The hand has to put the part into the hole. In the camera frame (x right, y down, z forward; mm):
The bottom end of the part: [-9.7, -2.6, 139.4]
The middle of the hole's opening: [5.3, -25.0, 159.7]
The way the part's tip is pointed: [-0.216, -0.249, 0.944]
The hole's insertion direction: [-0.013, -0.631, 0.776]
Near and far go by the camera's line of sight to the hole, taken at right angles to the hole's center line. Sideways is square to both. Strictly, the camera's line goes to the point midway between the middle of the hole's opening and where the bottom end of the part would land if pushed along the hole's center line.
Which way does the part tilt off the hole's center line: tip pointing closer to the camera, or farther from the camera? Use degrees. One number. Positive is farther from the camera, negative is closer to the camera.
+24

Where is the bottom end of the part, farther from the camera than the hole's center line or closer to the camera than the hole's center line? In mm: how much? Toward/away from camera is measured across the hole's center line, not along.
farther, 4.7 mm

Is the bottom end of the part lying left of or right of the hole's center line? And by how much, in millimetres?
left, 15.3 mm

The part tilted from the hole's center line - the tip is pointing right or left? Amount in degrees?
left, 12 deg
